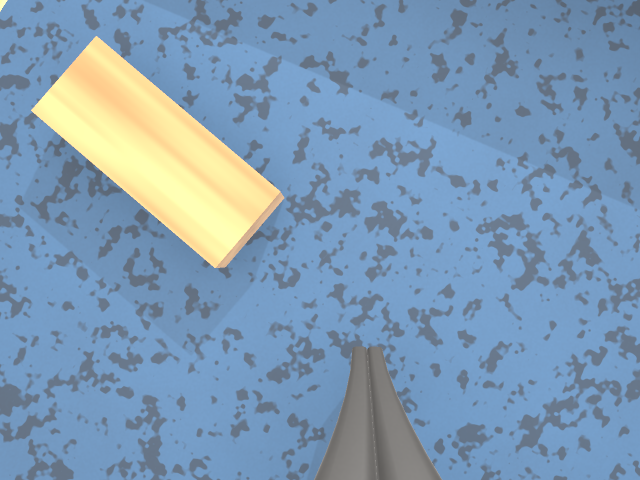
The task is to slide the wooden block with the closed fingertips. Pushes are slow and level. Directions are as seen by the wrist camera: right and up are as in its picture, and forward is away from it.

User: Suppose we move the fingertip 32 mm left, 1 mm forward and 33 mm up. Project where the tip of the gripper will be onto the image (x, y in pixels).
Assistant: (228, 218)

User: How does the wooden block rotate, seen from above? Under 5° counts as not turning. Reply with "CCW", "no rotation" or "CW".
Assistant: no rotation
